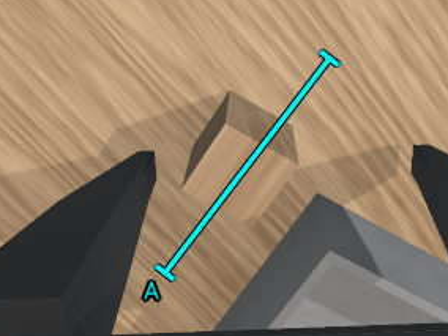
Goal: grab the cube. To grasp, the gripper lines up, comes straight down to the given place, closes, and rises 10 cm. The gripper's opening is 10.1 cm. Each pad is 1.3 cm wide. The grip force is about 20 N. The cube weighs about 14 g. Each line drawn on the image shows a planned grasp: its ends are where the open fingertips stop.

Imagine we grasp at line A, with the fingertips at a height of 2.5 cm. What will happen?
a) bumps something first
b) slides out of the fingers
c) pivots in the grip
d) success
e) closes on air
d
